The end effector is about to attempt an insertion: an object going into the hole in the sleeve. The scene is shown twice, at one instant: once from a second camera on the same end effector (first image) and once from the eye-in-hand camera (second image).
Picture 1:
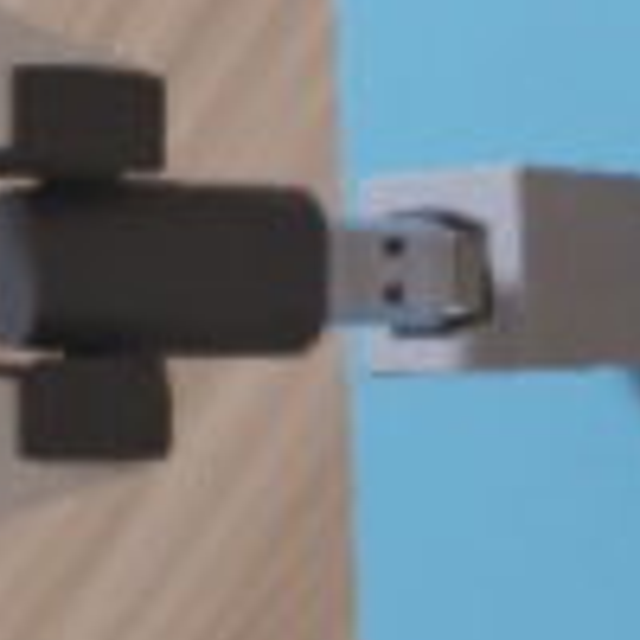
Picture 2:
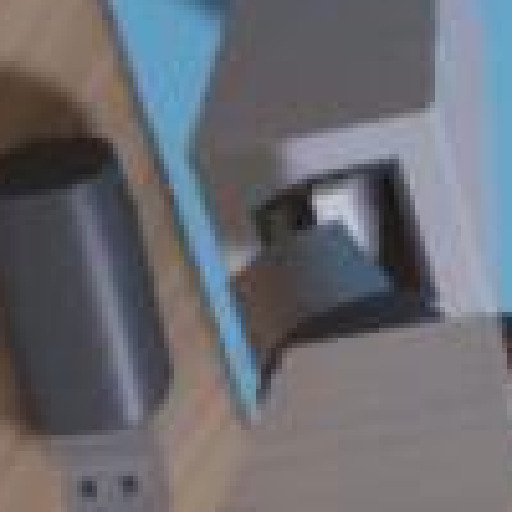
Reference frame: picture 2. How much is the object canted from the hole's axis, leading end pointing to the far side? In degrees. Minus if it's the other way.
7
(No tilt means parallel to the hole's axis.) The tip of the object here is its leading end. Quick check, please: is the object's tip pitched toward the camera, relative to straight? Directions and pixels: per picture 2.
No
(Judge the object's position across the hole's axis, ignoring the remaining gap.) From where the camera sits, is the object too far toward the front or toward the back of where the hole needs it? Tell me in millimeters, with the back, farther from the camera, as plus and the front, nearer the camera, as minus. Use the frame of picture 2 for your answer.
+1 mm
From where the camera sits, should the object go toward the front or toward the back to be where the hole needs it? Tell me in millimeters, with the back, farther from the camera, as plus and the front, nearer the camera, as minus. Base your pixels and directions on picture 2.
-1 mm
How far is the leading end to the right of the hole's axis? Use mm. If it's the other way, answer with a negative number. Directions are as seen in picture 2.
-2
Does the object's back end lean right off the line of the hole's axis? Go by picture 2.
yes
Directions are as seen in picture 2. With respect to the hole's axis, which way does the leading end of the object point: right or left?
left
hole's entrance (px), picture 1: (439, 273)
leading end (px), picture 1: (430, 273)
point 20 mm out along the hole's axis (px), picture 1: (283, 270)
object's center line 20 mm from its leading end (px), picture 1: (197, 270)
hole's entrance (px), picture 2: (343, 246)
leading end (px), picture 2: (296, 297)
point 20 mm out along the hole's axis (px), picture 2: (320, 454)
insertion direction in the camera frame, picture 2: [0.00, -0.34, 0.94]
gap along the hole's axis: 5 mm
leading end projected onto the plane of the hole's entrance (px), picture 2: (303, 252)
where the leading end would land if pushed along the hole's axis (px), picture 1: (466, 273)
